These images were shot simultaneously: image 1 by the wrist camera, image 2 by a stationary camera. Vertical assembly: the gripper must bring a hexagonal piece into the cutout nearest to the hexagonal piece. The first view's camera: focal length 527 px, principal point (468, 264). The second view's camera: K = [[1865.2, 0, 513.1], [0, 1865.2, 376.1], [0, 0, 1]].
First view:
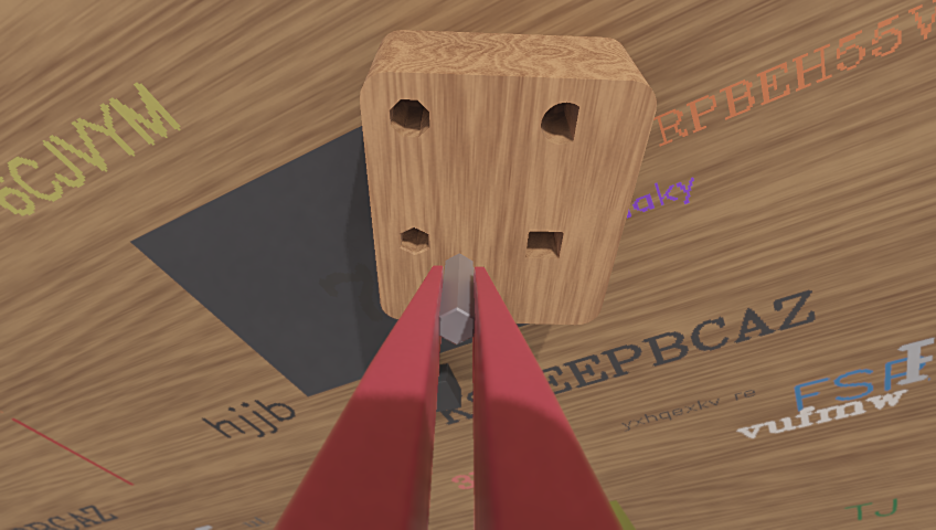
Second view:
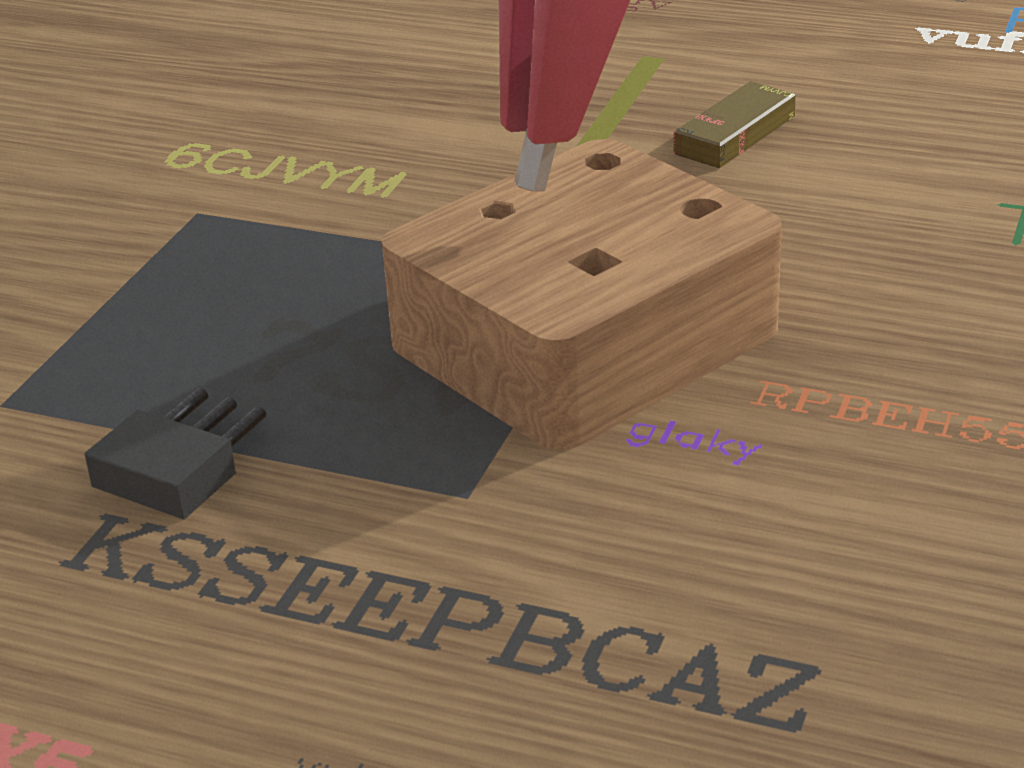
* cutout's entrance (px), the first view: (414, 241)
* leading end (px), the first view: (459, 267)
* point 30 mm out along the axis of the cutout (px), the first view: (402, 327)
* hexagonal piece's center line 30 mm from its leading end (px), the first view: (456, 320)
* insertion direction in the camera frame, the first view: [0.01, -0.64, 0.77]
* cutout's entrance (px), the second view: (497, 209)
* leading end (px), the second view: (529, 187)
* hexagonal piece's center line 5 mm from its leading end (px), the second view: (534, 166)
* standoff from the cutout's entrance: 10.2 mm
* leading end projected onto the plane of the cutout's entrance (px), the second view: (531, 227)
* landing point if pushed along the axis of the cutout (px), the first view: (459, 241)
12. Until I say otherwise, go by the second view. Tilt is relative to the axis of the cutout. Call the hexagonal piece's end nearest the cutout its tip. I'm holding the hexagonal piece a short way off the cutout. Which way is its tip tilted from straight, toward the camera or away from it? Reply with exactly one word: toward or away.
toward
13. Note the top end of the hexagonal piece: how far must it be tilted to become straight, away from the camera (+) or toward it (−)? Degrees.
-14°
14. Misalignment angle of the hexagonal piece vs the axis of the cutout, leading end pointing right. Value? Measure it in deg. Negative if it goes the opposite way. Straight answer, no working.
-16
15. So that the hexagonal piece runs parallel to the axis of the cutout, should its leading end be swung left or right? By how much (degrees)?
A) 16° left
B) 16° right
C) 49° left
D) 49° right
B
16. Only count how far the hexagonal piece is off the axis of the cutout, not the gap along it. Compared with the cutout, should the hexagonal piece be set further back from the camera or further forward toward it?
Further back
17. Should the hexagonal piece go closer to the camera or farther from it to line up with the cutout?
Farther
